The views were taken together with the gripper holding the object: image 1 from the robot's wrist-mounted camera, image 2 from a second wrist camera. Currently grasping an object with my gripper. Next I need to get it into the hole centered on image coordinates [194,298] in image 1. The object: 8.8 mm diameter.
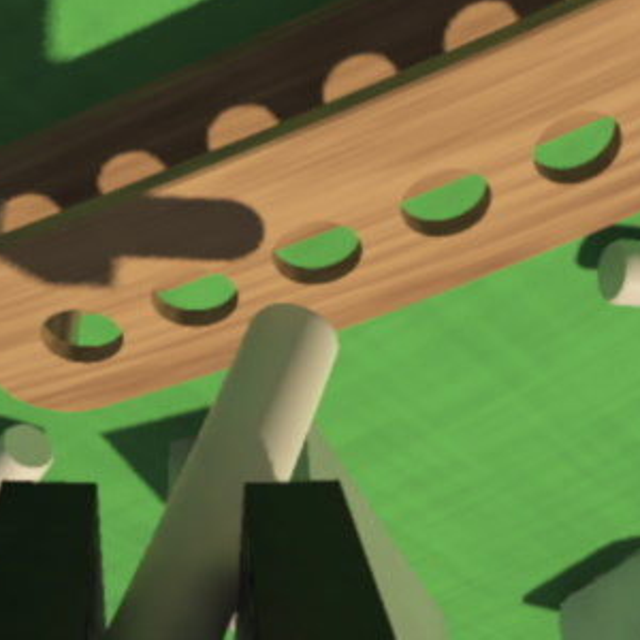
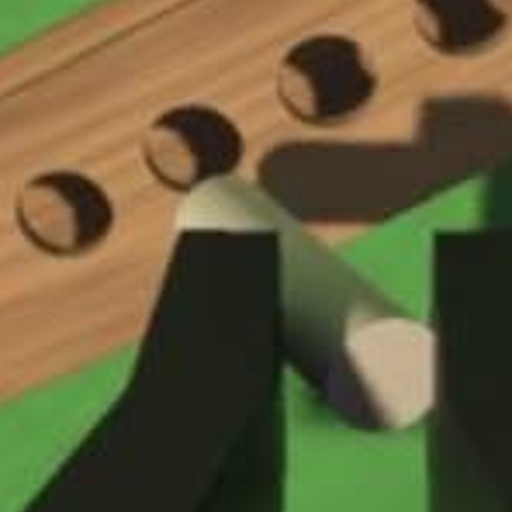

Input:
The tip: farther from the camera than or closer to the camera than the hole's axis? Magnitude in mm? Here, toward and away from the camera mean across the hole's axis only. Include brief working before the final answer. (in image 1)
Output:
Image 1: tip at (296, 329), hole at (194, 298)
Image 2: tip at (220, 219), hole at (328, 82)
Let g be the gap along the axis, d the offset away from image 1's camera, and s the offset to the right in image 1
s ≈ 10.2 mm
In image 1 it looks 2.9 mm out along the axis: 0.73 g + 0.68 d - 0.04 s = 2.9
In image 2 it looks 12.0 mm out along the axis: 0.36 g - 0.93 d + 0.03 s = 12.0
Solving: g = 11.9 mm, d = -8.0 mm
So: Closer, 8.0 mm
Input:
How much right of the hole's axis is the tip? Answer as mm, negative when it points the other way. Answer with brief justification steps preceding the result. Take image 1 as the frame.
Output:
Tip at (296, 329), hole at (194, 298)
Gap along the axis ≈ 11.9 mm
Pushed straight in, it lands at (289, 243)
Its miss has a component of 96.3 px right
Scale that way ≈ 9.49 px/mm
Offset = 96.3 / 9.49 = 10.1 mm
So: +10.1
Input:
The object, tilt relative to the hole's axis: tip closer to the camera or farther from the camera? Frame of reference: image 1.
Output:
Closer
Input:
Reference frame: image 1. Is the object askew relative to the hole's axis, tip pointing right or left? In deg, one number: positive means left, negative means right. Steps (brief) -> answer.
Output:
Tip at (296, 329)
30 mm back along its center line: (178, 607)
If it were straight, that would be at (315, 613)
The difference has a component of 137.8 px left
At about 12.86 px/mm, that's 137.8 / 12.86 = 10.7 mm
Its back end leans asin(10.7 / 30) = 21° that way, so its tip points right
So: -21
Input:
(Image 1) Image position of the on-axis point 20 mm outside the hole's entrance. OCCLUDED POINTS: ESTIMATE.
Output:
(192, 449)
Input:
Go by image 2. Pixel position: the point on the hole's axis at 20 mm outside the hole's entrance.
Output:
(331, 167)
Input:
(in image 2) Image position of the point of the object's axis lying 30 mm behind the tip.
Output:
(348, 340)
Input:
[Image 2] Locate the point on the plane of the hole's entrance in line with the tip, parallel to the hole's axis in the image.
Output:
(226, 166)
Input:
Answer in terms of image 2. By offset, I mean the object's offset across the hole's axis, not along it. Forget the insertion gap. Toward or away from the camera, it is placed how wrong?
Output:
Too far away from the camera
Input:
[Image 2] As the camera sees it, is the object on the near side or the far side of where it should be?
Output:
the far side
